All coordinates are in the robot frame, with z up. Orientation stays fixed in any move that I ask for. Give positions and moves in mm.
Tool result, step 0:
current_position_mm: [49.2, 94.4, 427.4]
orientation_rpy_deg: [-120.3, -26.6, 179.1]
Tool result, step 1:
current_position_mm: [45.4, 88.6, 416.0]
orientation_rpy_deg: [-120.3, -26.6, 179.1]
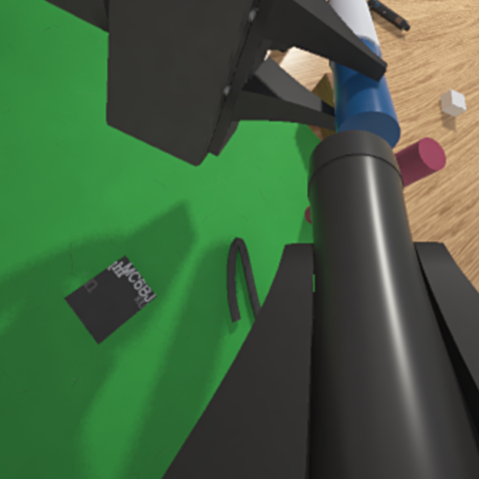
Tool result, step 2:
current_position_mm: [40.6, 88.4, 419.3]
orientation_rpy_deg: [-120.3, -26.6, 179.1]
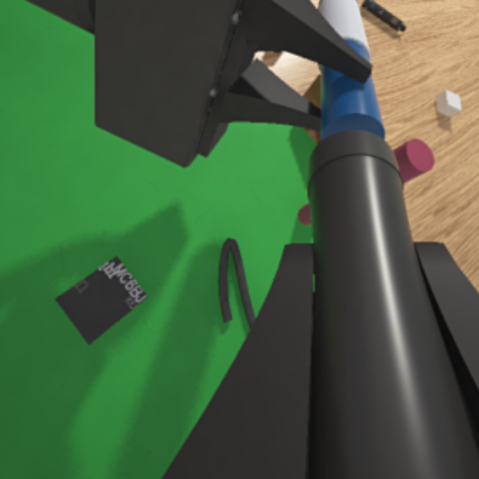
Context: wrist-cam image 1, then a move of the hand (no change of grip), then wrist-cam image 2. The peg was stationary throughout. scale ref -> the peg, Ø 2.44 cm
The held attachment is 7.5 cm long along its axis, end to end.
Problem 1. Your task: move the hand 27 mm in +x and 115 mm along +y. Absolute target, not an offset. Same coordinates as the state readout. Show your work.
Now at [40.6, 88.4, 419.3]
Move by [27.0, 115.0, 0.0]
x: 40.6 + 27.0 = 67.6
y: 88.4 + 115.0 = 203.4
z: 419.3 + 0.0 = 419.3
=> [67.6, 203.4, 419.3]
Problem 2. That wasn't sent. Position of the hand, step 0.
[49.2, 94.4, 427.4]
